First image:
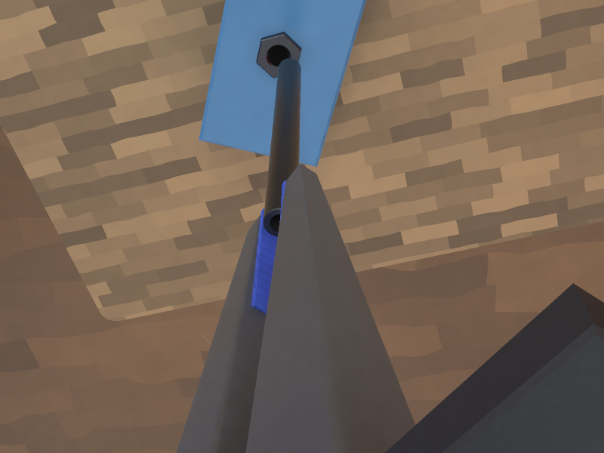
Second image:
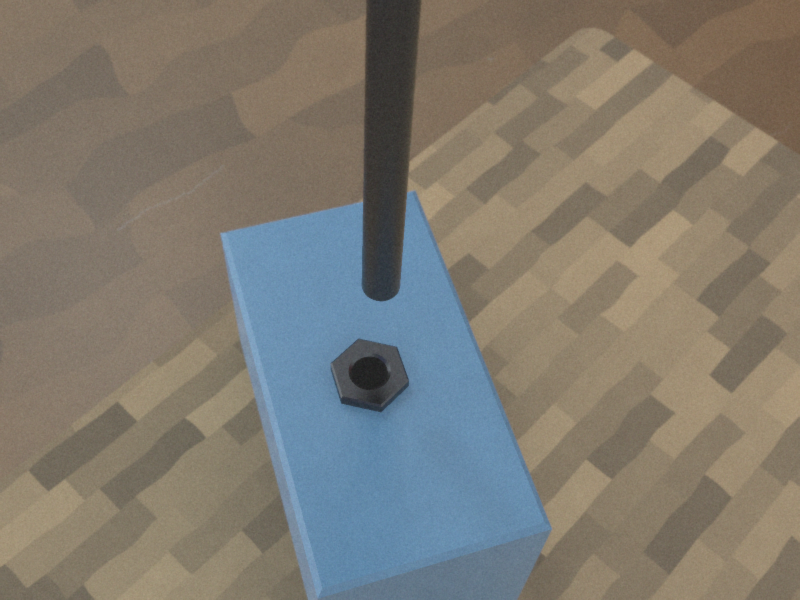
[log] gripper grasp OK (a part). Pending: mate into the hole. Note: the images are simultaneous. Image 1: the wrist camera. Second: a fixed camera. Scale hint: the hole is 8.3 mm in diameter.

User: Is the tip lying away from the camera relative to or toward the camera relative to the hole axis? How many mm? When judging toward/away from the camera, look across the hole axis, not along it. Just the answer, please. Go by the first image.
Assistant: 4.9 mm toward

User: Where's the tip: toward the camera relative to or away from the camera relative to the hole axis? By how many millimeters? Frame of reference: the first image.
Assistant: 4.9 mm toward

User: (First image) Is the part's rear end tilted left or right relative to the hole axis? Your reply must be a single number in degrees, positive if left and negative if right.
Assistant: 0
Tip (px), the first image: (289, 69)
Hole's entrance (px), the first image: (278, 56)
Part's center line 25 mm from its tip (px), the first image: (288, 96)
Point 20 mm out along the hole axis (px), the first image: (276, 75)
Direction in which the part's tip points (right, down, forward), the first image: [0.01, -0.53, 0.85]
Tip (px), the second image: (380, 285)
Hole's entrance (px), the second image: (369, 371)
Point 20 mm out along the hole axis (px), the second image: (371, 325)
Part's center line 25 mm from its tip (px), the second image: (384, 211)
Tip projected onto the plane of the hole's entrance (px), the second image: (378, 346)
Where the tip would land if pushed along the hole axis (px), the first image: (291, 45)
